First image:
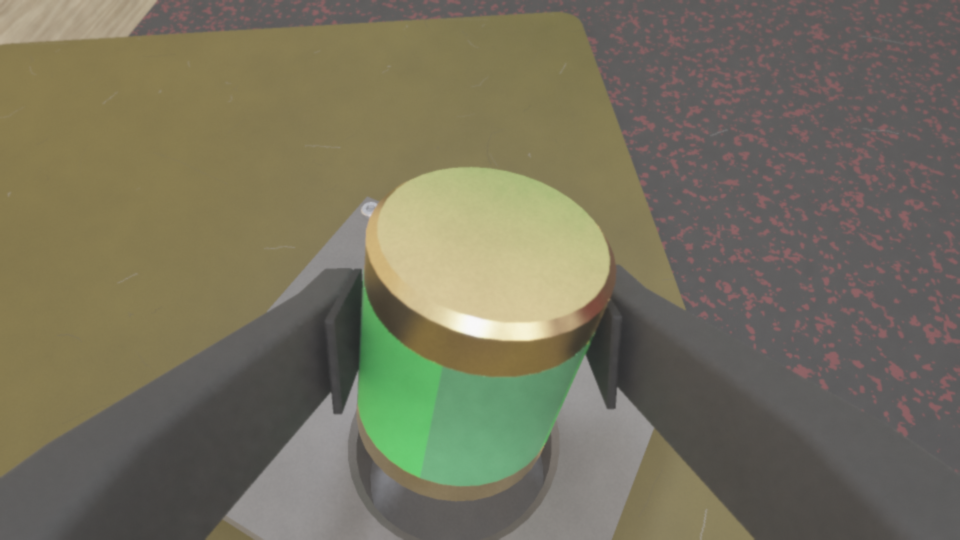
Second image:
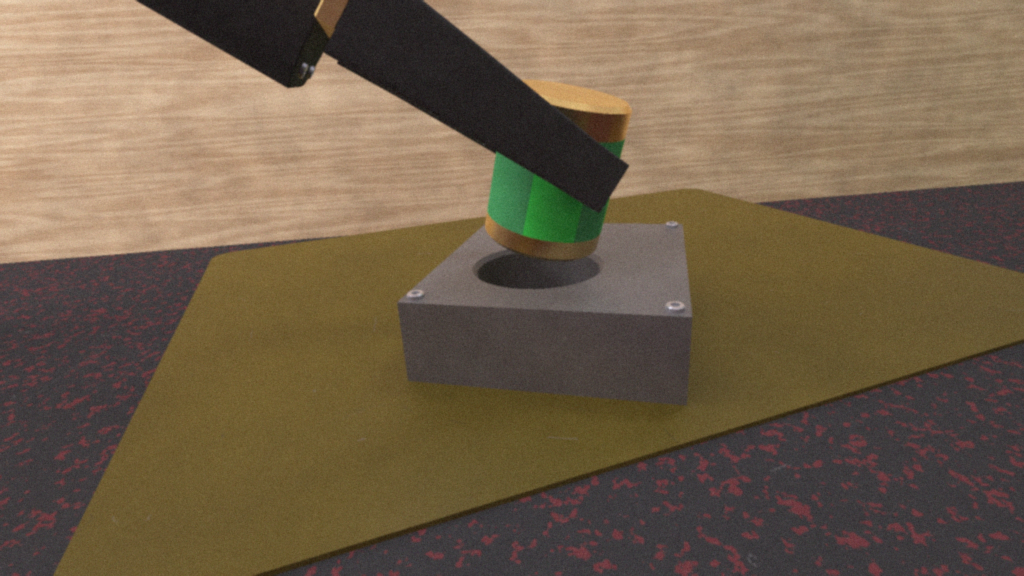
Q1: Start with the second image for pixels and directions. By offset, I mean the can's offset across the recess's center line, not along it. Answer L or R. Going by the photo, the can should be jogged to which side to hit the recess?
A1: L
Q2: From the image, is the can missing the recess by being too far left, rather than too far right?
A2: No
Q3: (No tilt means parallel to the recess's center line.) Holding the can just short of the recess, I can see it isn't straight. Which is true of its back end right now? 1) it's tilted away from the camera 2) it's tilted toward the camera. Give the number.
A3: 2
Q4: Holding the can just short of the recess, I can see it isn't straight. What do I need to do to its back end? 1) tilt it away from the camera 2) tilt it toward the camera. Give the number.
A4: 1
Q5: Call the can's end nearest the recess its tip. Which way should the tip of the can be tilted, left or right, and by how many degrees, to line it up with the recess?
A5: Right, 13 degrees
